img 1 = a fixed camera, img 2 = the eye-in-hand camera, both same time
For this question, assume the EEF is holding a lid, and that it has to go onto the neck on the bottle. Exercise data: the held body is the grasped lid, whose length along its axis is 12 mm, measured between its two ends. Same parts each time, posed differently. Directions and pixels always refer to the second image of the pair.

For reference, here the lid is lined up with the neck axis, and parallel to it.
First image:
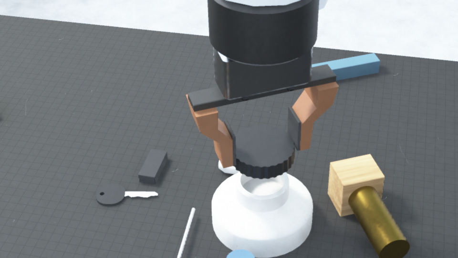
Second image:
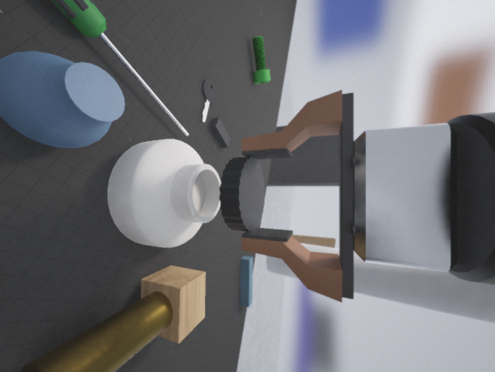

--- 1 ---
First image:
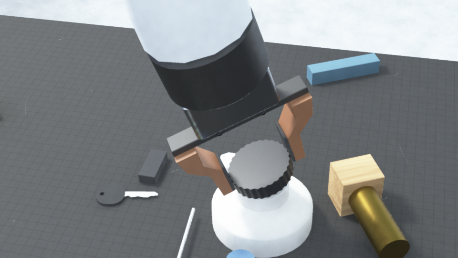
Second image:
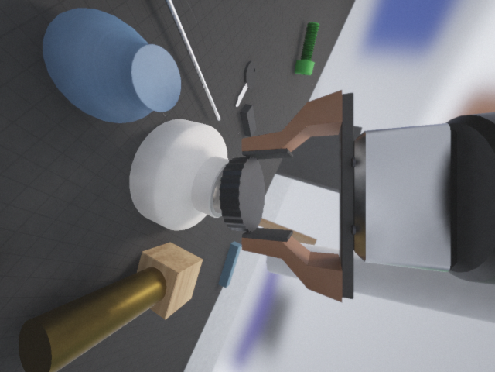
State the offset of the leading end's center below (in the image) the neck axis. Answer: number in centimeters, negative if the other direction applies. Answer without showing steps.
0.0
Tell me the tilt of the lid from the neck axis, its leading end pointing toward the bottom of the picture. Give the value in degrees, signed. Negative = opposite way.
17
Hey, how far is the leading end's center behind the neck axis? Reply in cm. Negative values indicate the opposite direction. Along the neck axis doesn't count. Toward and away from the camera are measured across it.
-0.4
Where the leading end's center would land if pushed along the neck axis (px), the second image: [225, 189]
